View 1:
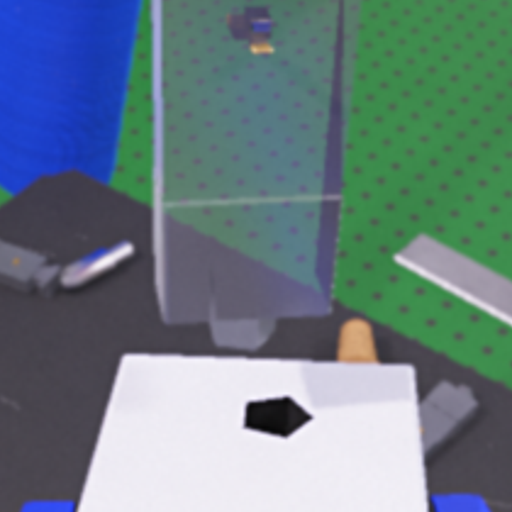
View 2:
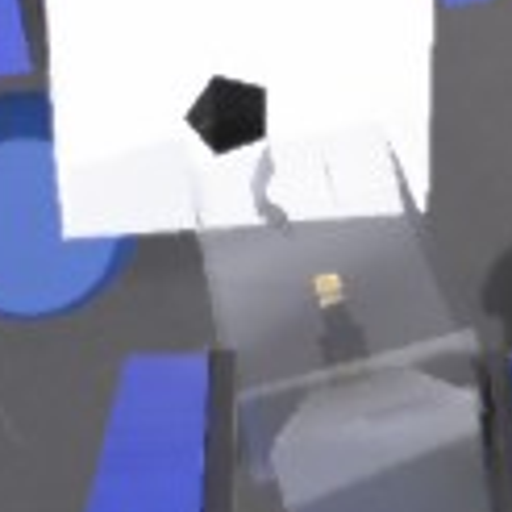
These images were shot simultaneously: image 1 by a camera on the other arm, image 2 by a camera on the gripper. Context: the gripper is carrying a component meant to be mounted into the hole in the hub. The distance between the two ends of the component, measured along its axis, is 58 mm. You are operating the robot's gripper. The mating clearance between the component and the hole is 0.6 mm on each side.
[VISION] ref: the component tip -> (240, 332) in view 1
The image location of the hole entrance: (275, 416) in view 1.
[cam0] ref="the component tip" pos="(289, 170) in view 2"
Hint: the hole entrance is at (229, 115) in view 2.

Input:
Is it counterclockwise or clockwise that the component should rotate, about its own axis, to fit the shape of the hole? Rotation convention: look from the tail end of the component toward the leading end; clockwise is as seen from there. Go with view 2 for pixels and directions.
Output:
clockwise
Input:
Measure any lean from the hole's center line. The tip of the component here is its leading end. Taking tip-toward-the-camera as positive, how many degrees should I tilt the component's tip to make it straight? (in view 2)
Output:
2.0 degrees
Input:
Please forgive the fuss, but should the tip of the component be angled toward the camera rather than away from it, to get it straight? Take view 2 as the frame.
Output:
Yes
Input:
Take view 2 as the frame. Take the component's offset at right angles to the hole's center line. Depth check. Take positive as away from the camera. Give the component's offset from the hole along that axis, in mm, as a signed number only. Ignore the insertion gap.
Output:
+3
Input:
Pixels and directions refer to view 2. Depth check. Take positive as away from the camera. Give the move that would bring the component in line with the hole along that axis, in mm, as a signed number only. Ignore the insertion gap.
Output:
-3
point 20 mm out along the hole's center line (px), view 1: (278, 273)
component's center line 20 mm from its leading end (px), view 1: (246, 177)
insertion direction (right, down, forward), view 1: [0.01, 0.79, 0.61]
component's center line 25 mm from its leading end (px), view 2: (323, 279)
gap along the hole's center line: 11 mm
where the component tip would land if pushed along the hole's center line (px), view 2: (273, 129)
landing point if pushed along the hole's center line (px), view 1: (240, 405)
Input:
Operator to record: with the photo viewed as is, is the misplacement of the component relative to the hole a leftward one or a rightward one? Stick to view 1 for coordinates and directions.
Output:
Leftward
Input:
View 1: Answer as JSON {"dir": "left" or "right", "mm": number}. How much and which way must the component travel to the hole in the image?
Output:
{"dir": "right", "mm": 4}
